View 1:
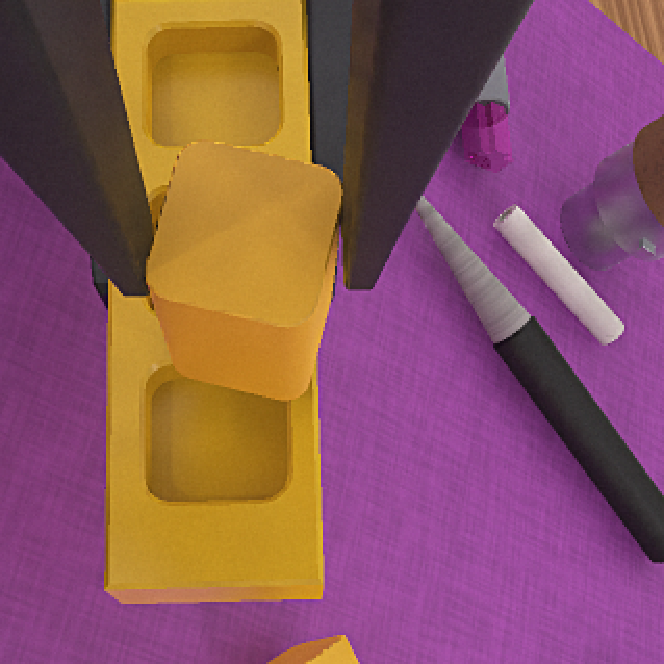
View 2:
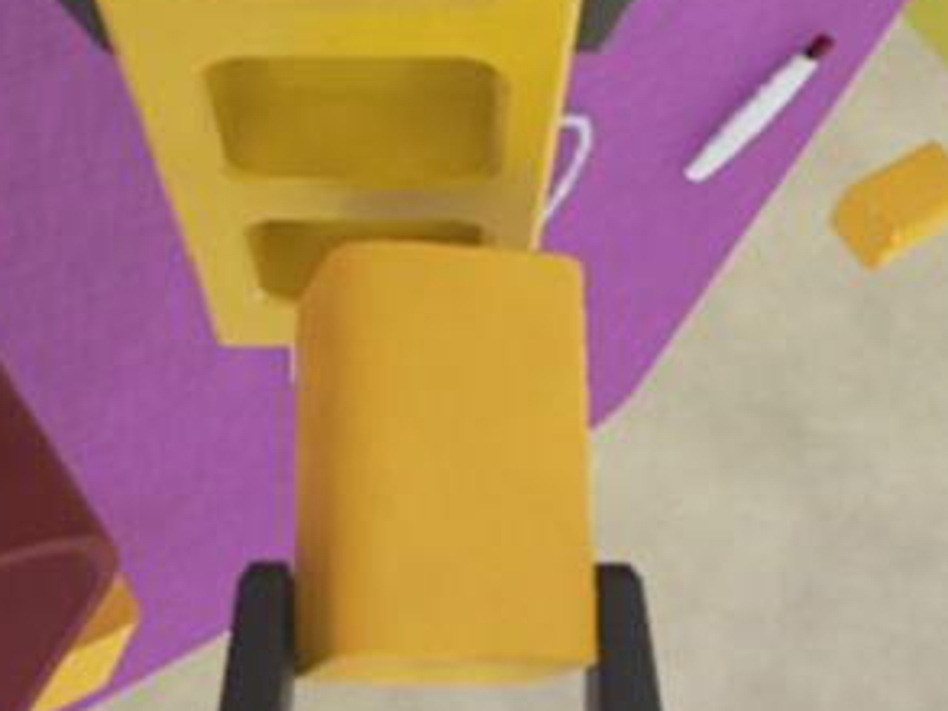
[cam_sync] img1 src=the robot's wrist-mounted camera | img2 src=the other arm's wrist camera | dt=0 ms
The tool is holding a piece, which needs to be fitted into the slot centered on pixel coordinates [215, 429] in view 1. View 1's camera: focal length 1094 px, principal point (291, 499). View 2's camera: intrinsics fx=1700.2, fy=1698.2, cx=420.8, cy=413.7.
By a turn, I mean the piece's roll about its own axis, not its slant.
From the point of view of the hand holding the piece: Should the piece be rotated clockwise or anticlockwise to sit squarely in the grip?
Anticlockwise

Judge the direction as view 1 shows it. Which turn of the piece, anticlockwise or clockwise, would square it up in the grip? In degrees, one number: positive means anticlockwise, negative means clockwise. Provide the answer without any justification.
15
